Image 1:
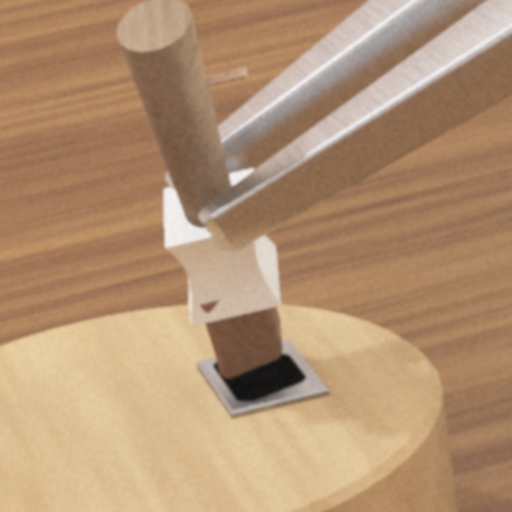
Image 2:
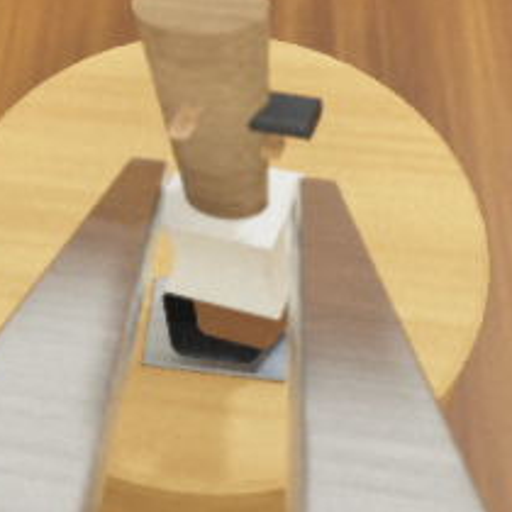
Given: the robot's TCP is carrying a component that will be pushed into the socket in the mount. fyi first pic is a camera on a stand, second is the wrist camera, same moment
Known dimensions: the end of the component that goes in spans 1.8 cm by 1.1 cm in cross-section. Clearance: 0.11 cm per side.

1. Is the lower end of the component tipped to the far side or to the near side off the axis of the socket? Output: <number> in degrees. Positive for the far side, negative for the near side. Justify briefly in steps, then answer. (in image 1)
If it were straight, the component would be seen about 67° from end-on
It's seen about 58° from end-on
Its upper end leans 67 - 58 = 9° to the near side, so its lower end points to the far side
=> 9
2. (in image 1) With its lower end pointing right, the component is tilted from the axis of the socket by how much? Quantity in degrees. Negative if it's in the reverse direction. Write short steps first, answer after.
Lower end at (251, 344)
50 mm back along its center line: (175, 95)
If it were straight, that would be at (209, 68)
The difference has a component of 37.3 px left
At about 6.15 px/mm, that's 37.3 / 6.15 = 6.1 mm
Its upper end leans asin(6.1 / 50) = 7° that way, so its lower end points right
=> 7
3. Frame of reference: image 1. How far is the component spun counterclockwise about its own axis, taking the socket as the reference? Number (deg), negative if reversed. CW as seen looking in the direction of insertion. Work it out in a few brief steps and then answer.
Across its lower end, its midline runs from (221, 351) to (281, 338)
Matched to the socket, that would run from (223, 355) to (279, 334)
So it's rolled about 15° clockwise
=> -15
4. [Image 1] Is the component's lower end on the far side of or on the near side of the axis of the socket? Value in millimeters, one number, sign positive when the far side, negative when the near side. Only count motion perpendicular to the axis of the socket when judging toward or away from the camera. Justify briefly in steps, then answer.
Image 1: lower end at (251, 344), socket at (261, 374)
Image 2: lower end at (244, 317), socket at (217, 325)
Let g be the gap along the axis, d the offset away from image 1's camera, and s the offset to the right in image 1
s ≈ -0.9 mm
In image 1 it looks 5.2 mm out along the axis: 0.92 g + 0.4 d = 5.2
In image 2 it looks 4.4 mm across the axis (right is positive): 0.96 d - 0.27 s = 4.4
Solving: g = 3.8 mm, d = 4.3 mm
=> 4.3
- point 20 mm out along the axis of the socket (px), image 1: (245, 266)
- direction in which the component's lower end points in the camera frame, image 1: [0.19, 0.82, 0.53]
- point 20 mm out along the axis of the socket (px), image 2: (219, 263)
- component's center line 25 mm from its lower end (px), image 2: (229, 213)
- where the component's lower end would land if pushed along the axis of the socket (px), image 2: (243, 328)
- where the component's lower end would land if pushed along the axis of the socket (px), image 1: (254, 365)
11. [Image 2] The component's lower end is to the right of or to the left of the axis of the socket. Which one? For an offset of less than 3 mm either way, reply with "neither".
right
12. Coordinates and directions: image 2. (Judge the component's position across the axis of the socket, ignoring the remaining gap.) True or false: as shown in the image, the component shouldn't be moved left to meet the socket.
False
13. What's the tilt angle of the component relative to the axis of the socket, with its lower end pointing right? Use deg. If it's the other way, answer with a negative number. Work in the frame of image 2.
8
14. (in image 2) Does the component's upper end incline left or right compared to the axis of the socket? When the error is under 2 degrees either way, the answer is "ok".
left
